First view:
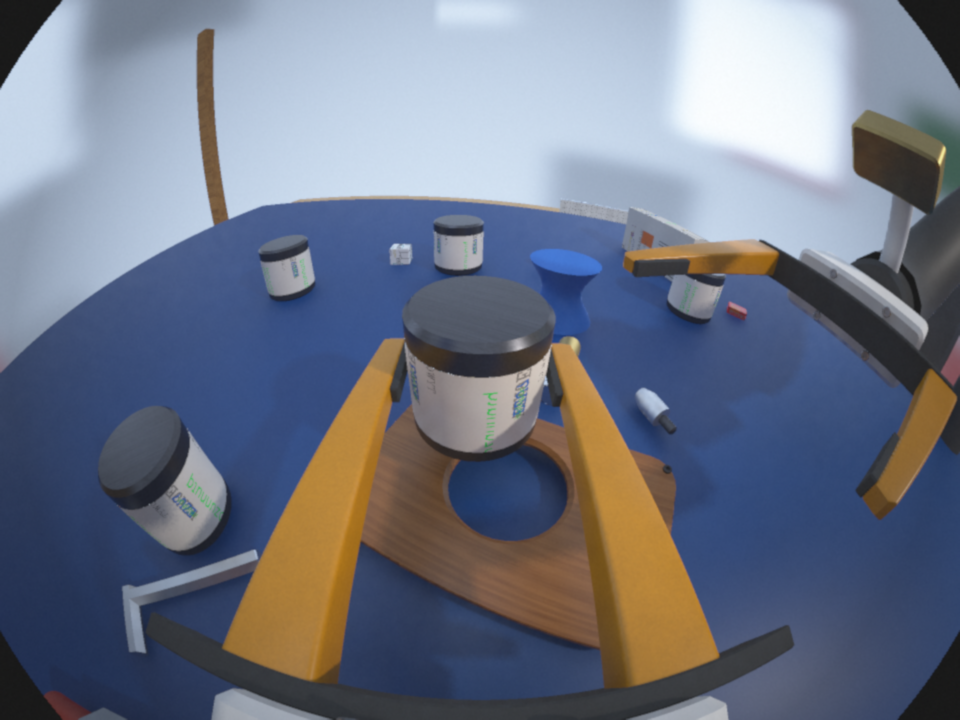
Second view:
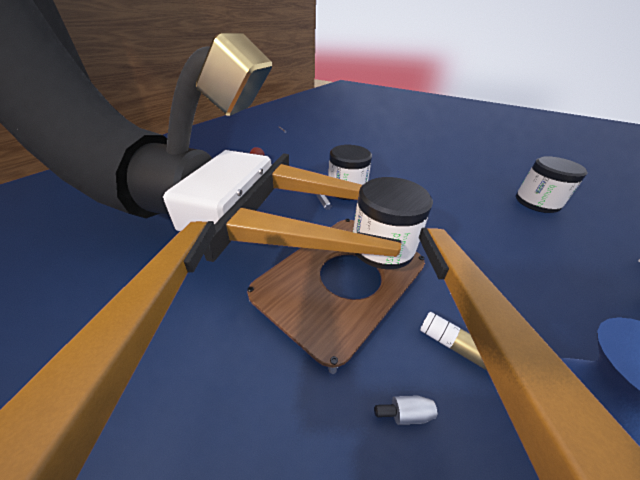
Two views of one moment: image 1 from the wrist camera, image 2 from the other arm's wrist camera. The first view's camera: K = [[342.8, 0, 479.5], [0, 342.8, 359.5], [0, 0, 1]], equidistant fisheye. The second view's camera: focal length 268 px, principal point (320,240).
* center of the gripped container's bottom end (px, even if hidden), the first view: (475,416)
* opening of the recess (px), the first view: (509,483)
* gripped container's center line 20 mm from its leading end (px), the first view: (476,376)
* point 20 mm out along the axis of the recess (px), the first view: (515,452)
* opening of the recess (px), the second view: (351,272)
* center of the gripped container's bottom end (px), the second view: (381,248)
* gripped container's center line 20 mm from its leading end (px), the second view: (387,227)
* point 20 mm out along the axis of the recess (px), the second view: (354,253)
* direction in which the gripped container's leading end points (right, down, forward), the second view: [-0.04, 0.76, 0.64]
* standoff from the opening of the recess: 17.8 mm
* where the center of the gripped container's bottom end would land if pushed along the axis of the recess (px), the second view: (377,265)
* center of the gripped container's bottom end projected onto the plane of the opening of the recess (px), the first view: (474,445)

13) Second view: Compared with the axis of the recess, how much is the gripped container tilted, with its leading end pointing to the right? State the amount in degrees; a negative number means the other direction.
0

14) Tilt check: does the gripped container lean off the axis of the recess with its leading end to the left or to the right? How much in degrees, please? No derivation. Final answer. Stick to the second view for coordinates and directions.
0°

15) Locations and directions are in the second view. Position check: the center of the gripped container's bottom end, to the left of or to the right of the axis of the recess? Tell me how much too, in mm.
19.0 mm right

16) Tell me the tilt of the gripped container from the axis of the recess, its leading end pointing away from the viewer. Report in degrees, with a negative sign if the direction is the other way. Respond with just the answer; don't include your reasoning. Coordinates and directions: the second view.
0

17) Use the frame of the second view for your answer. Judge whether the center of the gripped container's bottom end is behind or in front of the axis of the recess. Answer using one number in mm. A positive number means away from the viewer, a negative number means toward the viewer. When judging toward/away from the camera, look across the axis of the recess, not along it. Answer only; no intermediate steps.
14.1

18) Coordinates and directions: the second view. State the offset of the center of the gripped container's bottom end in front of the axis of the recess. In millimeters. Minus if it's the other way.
-14.1

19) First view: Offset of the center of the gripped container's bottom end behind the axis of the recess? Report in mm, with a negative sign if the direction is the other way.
17.6

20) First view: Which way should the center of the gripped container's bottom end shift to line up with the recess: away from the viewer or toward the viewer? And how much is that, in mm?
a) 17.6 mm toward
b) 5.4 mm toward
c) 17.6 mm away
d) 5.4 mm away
a
